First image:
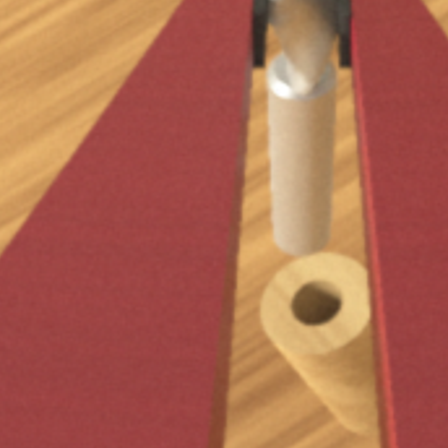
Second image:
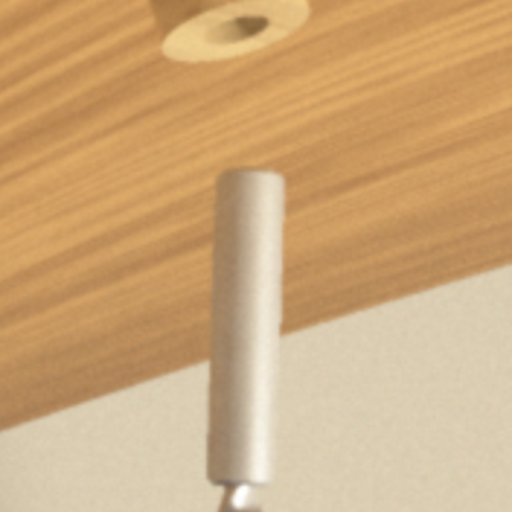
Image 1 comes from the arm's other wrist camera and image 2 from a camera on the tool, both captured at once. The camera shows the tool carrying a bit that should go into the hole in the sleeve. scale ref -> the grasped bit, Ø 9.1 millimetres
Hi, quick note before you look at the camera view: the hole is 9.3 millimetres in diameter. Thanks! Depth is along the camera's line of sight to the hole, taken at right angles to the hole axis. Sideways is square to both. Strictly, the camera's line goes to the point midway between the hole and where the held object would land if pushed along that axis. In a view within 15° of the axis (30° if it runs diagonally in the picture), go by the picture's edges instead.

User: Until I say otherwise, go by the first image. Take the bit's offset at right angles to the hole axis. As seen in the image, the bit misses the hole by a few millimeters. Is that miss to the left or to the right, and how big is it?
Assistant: To the right, 4.0 mm
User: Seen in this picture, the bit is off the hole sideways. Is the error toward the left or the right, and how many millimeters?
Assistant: Toward the right, 4.0 mm
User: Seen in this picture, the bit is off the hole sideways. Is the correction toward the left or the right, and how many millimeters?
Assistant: Toward the left, 4.0 mm
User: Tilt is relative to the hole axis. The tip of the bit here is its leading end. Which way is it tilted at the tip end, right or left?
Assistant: left
